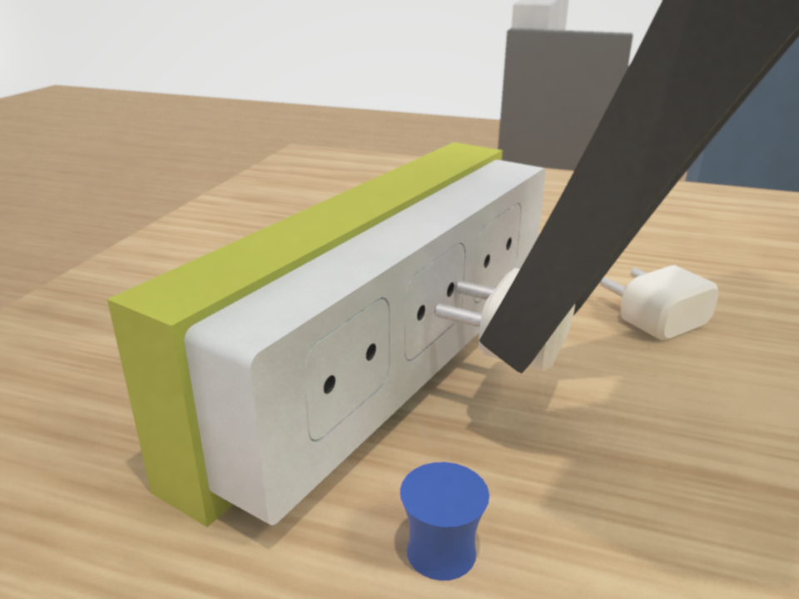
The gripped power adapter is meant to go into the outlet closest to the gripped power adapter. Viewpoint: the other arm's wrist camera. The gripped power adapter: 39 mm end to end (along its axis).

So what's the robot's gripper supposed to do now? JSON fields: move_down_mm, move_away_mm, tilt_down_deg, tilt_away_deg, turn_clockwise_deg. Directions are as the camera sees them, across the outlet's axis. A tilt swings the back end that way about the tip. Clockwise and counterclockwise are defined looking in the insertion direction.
{"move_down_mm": 2.0, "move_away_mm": -3.6, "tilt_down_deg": 3, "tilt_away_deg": -8, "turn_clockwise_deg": -2}
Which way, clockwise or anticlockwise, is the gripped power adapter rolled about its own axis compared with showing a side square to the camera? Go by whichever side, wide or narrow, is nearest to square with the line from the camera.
Anticlockwise
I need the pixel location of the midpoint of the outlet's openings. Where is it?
[436, 300]
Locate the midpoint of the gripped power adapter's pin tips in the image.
[447, 297]
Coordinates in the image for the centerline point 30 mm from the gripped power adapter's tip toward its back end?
[536, 319]
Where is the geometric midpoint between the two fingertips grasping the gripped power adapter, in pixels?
[531, 326]
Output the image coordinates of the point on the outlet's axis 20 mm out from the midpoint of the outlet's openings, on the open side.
[492, 317]
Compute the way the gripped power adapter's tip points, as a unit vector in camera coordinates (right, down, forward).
[-0.91, -0.22, 0.35]
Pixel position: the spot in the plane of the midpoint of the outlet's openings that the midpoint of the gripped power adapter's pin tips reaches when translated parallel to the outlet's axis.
[442, 296]
